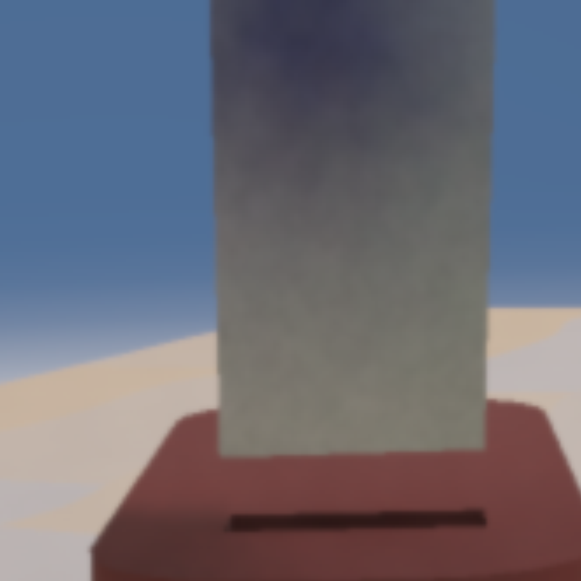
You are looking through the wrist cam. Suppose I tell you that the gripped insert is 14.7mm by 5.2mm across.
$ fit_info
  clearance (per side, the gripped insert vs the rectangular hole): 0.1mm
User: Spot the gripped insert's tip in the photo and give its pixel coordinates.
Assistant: (350, 446)

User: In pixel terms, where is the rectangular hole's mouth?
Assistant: (355, 520)

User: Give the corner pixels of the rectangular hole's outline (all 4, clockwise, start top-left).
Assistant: (230, 515), (484, 509), (487, 526), (223, 531)

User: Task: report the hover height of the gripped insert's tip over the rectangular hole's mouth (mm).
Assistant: 4

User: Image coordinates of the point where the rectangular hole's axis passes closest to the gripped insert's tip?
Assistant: (355, 444)

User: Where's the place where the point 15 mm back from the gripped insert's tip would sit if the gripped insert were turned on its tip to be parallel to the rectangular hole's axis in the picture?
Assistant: (350, 161)

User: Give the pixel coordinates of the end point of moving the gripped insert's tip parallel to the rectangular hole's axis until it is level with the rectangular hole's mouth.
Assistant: (350, 523)

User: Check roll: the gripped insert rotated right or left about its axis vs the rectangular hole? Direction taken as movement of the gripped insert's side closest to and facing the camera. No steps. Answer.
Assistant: Right

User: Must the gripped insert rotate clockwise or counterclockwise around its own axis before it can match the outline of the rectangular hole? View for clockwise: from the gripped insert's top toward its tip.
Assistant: Clockwise

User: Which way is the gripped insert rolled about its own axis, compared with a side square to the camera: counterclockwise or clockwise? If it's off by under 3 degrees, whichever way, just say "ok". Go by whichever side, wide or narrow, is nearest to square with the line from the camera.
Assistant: ok
